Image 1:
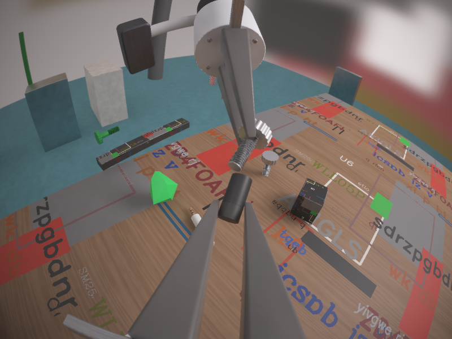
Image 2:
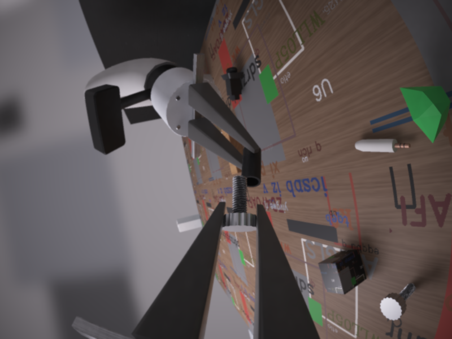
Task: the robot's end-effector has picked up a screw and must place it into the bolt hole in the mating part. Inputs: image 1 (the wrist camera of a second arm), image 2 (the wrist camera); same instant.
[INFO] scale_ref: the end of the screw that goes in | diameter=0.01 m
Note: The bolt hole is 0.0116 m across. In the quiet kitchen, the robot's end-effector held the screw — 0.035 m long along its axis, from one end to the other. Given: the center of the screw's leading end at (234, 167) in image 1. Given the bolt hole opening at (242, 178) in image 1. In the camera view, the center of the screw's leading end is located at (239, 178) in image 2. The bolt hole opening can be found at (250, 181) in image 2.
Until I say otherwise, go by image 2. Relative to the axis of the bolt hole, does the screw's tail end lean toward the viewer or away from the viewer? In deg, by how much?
away, 11°

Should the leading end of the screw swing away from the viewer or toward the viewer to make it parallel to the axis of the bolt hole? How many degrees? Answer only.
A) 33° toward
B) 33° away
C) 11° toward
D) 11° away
D

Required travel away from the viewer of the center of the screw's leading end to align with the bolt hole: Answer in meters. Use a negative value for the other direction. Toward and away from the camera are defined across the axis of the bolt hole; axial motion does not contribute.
0.0075

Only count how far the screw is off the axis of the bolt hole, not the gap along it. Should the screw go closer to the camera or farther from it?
Farther
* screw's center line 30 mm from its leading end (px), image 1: (254, 135)
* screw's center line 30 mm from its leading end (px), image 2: (239, 220)
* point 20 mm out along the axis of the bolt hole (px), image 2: (249, 206)
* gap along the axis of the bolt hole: 0.0023 m
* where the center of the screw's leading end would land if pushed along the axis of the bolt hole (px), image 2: (239, 175)
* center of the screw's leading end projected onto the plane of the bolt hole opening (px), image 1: (233, 170)
